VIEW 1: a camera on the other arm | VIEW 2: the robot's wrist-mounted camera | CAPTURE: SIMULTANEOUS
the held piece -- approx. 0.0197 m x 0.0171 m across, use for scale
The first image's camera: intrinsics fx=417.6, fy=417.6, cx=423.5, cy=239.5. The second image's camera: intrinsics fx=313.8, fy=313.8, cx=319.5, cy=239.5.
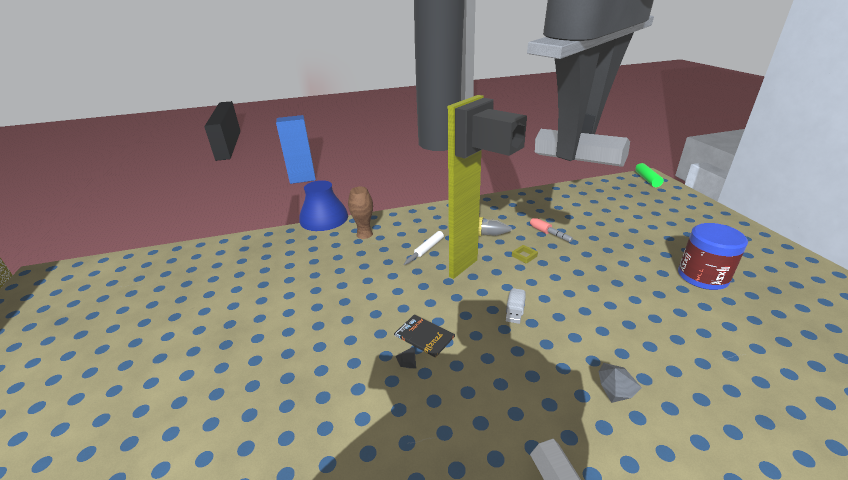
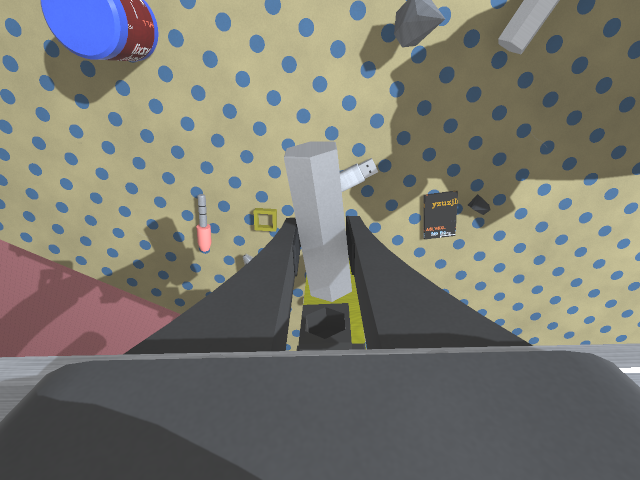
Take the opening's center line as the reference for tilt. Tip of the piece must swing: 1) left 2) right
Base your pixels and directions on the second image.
1
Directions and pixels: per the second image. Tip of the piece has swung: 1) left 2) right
2
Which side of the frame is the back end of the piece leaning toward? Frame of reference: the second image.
Left
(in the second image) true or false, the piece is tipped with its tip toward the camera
false
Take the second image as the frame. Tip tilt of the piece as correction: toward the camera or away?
As correction, the tip should be tilted 3° toward the camera.
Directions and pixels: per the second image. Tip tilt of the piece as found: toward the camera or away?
As found, the tip is tilted 3° away from the camera.
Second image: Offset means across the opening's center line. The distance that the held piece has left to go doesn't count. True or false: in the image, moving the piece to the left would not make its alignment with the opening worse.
True
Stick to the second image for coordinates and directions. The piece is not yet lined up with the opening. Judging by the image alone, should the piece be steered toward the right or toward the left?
Toward the left
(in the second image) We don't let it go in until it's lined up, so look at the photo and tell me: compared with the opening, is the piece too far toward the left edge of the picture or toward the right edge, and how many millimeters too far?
Toward the right edge, 4 mm
